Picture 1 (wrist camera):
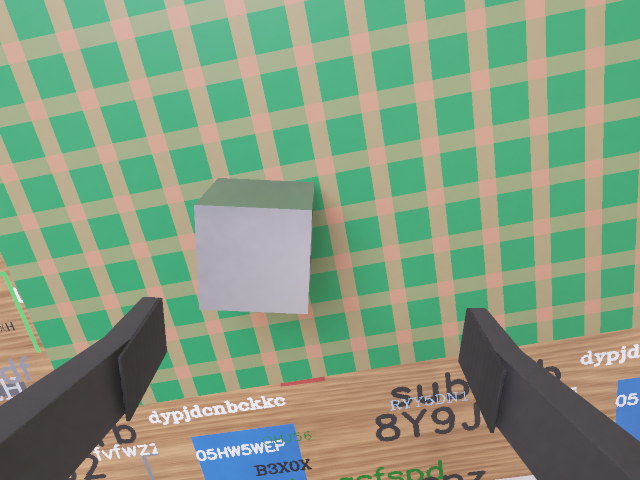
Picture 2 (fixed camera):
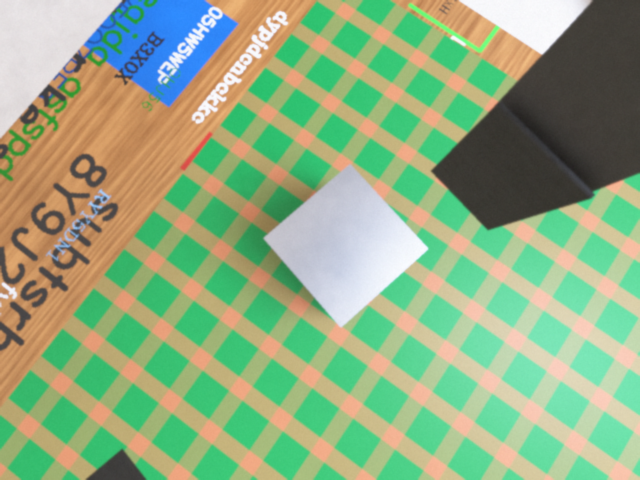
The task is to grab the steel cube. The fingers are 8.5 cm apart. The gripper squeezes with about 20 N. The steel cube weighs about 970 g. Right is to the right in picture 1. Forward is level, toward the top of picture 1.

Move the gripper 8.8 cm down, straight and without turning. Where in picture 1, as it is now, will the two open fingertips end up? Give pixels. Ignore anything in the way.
(224, 225) and (409, 231)

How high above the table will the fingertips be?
3.7 cm

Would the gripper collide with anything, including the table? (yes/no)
yes
